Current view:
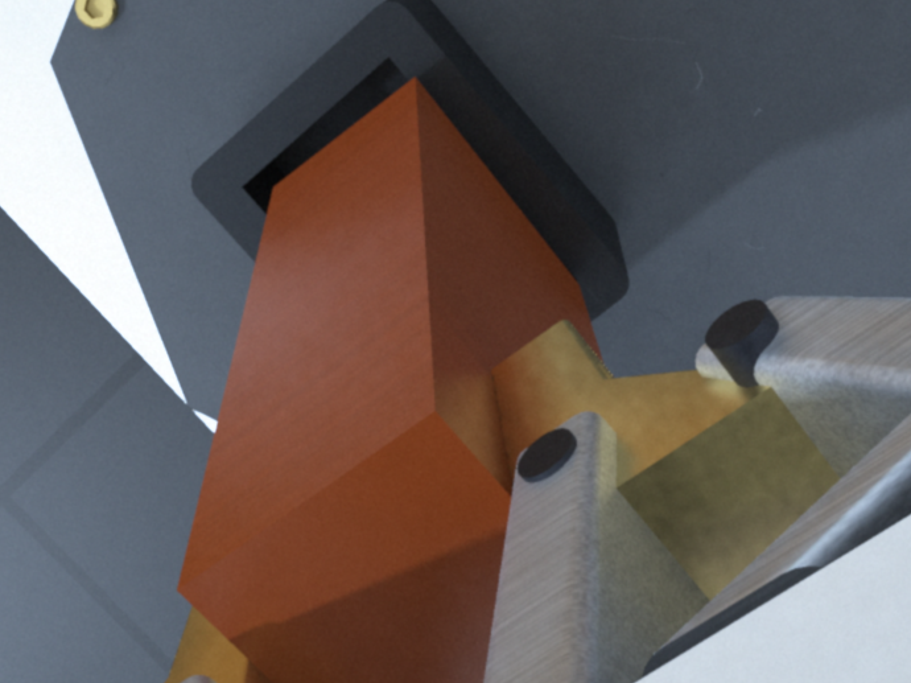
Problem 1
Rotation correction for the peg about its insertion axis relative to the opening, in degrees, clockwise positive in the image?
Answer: -3.3
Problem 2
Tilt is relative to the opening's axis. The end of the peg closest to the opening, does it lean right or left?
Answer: It leans left.
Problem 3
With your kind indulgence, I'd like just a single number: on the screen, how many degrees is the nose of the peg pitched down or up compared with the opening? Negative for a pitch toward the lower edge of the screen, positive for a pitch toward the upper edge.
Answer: +7.1°
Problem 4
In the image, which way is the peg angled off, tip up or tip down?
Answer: Tip up
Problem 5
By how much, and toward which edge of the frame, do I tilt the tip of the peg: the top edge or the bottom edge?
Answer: 7.1° toward the bottom edge
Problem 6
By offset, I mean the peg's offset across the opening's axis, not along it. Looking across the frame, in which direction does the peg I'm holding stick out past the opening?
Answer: To the right.
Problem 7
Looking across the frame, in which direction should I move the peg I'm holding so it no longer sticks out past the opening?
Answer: To the left.
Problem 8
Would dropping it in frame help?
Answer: Yes
